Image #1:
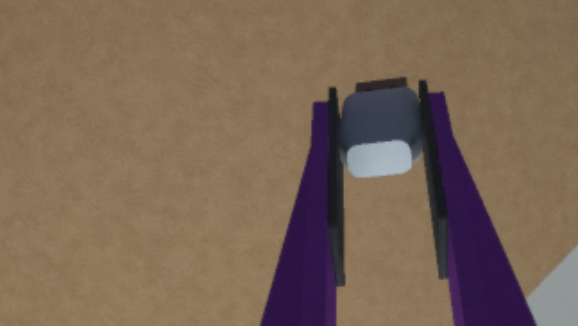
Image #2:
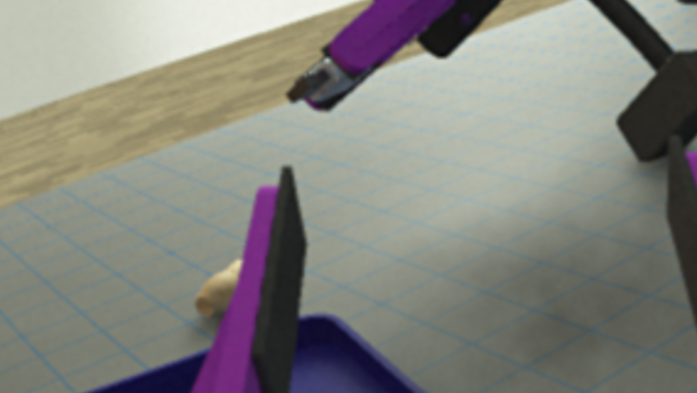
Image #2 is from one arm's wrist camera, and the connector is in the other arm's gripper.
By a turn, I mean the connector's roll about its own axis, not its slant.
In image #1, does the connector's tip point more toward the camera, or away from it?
Away
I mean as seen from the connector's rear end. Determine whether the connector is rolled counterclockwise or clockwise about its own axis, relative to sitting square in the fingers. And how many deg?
Counterclockwise, 4 degrees
